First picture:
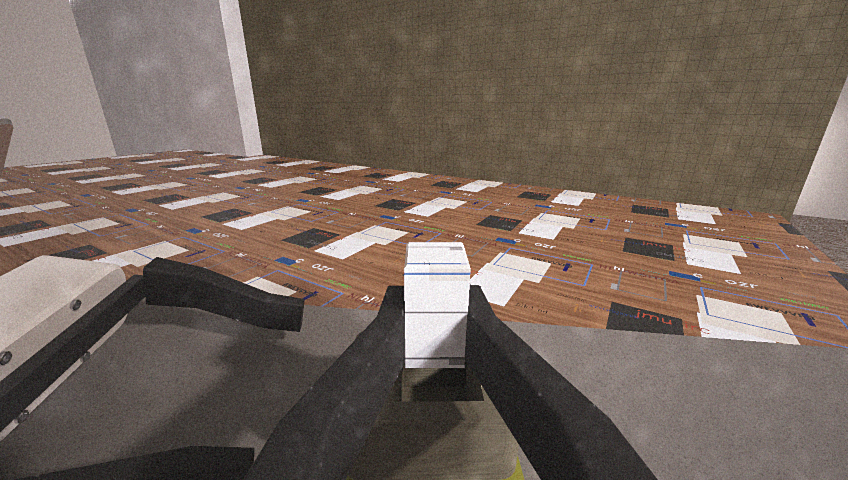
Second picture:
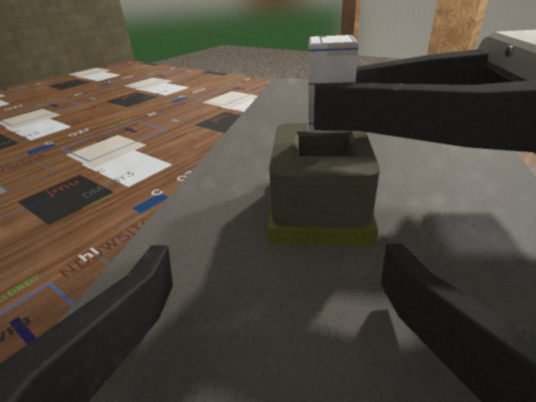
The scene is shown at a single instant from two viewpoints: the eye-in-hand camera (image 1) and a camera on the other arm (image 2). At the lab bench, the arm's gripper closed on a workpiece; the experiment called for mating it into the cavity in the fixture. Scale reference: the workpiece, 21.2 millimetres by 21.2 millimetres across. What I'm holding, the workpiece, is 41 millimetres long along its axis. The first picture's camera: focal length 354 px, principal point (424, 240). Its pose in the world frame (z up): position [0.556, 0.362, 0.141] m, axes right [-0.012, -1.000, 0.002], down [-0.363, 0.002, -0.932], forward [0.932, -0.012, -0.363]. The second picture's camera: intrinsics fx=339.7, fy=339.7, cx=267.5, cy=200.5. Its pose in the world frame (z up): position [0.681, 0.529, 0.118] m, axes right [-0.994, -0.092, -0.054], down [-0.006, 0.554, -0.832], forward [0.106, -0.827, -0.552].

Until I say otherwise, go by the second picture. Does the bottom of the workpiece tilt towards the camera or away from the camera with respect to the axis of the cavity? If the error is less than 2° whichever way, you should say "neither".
neither
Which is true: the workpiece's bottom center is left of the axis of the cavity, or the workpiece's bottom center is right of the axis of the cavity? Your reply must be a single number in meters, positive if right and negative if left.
0.001
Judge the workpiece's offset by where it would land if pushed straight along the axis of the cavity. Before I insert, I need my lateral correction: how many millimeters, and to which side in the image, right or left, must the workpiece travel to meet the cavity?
1 mm, left
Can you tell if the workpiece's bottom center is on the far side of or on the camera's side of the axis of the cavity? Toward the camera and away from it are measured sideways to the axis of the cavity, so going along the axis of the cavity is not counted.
camera's side
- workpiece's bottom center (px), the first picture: (433, 350)
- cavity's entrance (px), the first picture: (436, 369)
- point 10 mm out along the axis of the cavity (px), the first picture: (437, 349)
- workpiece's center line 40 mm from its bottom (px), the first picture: (436, 256)
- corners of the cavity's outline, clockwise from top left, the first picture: (402, 346), (467, 346), (477, 396), (399, 397)
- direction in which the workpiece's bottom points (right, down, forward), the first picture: [-0.01, 0.93, 0.37]
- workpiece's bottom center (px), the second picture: (328, 125)
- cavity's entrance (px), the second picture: (324, 142)
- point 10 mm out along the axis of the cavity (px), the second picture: (325, 125)
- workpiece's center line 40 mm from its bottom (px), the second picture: (332, 42)
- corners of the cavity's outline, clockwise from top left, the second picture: (298, 133), (348, 132), (354, 154), (297, 154)
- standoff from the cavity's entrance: 0.010 m
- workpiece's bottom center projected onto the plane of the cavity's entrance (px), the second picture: (327, 143)
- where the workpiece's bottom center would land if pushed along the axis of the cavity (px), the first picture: (433, 371)
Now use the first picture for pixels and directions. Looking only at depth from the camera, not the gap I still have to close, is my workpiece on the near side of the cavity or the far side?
It's on the near side.
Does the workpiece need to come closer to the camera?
No.
